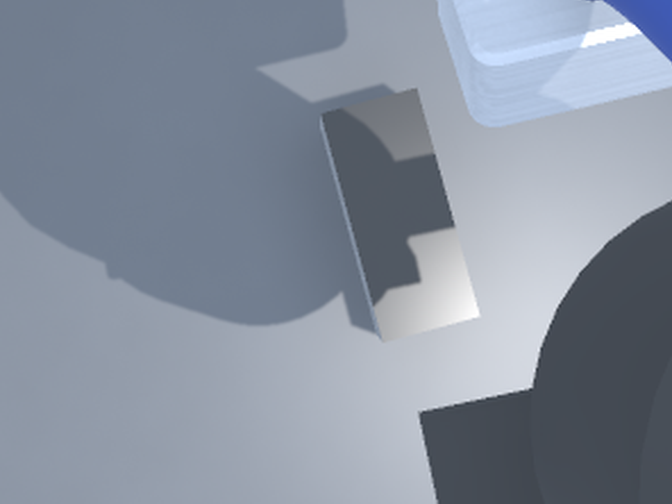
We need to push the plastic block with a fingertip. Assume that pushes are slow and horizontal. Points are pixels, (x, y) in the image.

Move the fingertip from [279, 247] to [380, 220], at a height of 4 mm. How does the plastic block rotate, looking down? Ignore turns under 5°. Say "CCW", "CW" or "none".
none
